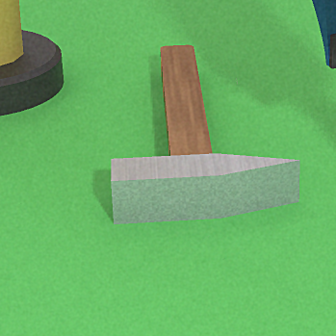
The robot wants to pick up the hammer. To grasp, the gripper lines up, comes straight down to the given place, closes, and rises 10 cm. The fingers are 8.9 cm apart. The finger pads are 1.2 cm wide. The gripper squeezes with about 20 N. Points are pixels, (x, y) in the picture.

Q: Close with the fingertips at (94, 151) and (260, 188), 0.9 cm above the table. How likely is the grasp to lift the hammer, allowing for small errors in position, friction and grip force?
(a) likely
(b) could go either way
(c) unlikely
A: c
